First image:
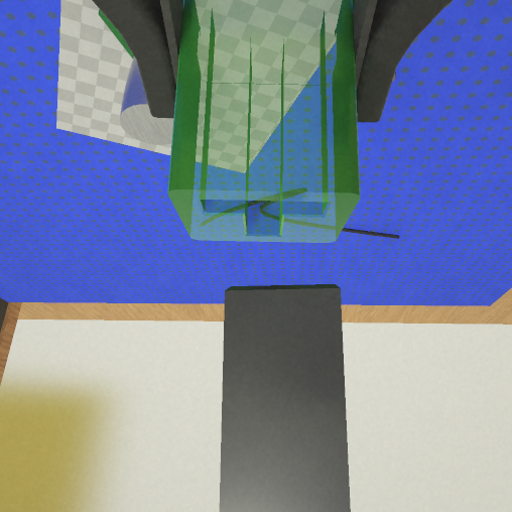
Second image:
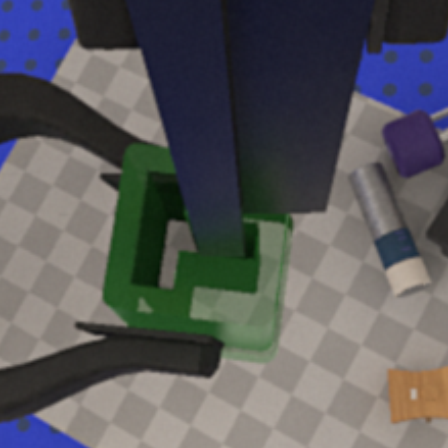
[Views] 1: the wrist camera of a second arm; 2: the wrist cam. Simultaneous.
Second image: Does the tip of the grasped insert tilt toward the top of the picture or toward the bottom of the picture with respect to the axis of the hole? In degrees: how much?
1° down
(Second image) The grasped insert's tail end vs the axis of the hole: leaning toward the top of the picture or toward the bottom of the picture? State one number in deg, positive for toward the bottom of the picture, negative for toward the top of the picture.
-1
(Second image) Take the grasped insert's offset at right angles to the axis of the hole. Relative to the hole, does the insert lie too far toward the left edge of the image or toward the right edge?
It lies too far toward the right edge.
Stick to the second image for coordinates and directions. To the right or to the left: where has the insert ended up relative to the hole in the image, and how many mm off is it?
To the right, 14 mm
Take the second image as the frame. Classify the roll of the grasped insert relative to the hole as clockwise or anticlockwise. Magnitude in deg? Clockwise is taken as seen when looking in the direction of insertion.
8° anticlockwise
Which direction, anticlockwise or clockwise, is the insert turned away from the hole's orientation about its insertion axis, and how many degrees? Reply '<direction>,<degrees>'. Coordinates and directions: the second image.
anticlockwise,8
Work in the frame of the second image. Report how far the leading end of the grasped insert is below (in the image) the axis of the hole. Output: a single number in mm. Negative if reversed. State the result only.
-4
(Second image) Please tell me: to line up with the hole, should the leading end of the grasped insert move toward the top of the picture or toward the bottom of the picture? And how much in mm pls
4 mm down
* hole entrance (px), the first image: (263, 220)
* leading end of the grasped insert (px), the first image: (286, 293)
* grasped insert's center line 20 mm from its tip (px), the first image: (288, 384)
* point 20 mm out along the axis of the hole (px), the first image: (261, 315)
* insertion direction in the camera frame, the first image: [0.02, -0.96, 0.29]
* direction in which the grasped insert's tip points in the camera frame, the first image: [0.00, -0.96, 0.29]
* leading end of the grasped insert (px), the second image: (262, 197)
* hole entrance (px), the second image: (197, 233)
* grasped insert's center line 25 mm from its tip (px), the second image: (262, 155)
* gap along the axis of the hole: 13 mm
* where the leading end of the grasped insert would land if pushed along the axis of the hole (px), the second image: (263, 214)
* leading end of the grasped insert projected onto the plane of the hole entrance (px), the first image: (287, 237)
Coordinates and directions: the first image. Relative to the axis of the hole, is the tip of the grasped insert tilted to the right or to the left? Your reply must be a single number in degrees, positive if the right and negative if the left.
-1
